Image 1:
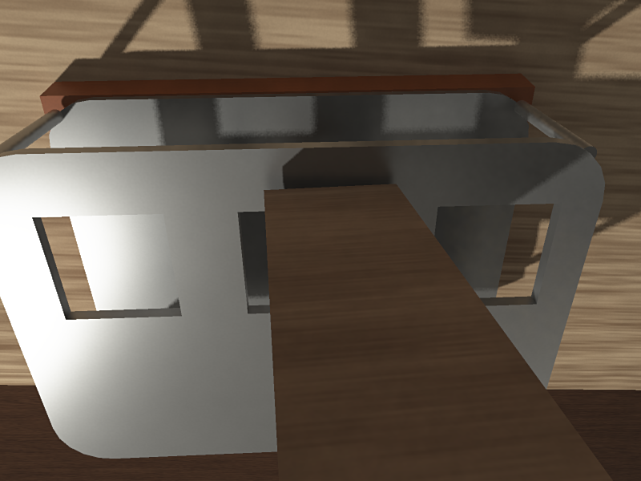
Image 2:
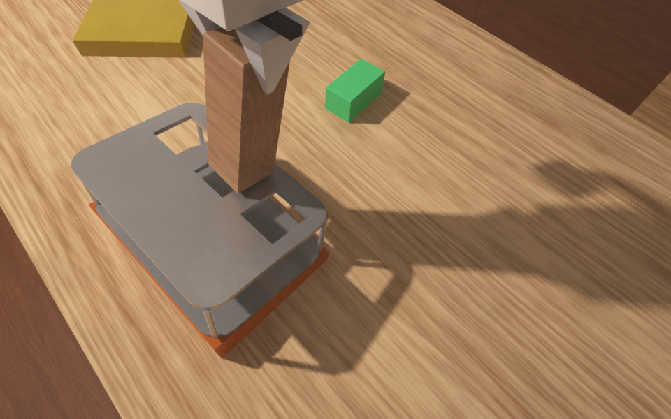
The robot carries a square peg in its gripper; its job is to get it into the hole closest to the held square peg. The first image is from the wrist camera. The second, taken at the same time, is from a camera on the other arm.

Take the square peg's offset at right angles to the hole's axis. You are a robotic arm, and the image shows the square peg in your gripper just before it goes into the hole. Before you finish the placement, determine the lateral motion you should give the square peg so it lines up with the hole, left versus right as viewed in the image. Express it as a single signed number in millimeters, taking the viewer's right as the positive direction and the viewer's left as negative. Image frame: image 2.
-12.0 mm
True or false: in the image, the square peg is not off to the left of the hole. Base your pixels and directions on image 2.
True
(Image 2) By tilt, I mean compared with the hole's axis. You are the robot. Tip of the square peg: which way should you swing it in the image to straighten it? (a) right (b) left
a
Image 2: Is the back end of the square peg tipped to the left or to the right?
right
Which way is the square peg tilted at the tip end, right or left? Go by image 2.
Left
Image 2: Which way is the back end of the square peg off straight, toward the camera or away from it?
Toward the camera, by 1.7°.
